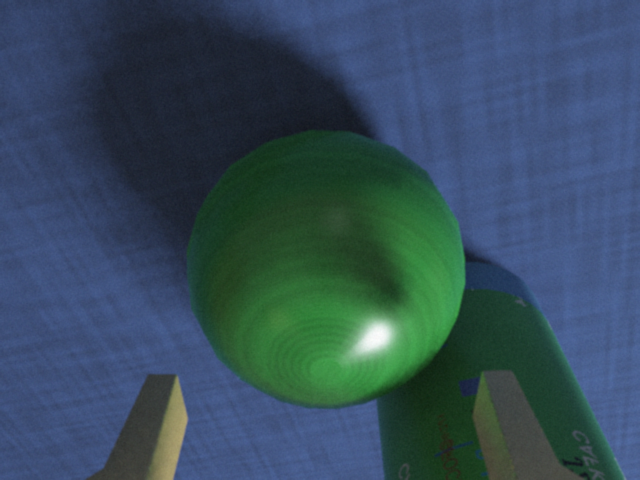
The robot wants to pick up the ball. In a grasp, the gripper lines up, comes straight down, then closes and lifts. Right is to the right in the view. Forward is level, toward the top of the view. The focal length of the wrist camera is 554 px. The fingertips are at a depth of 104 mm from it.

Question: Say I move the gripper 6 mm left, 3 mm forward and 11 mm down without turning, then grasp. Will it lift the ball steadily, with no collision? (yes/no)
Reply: no

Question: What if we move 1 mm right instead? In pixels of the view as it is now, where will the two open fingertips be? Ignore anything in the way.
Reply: [186, 397] and [481, 395]

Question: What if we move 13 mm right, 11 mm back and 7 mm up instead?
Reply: [254, 469] and [548, 466]

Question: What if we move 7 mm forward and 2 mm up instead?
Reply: [175, 381] and [485, 378]

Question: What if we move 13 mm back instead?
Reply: [191, 440] and [466, 438]

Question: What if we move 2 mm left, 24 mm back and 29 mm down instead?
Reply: [211, 368] and [427, 366]
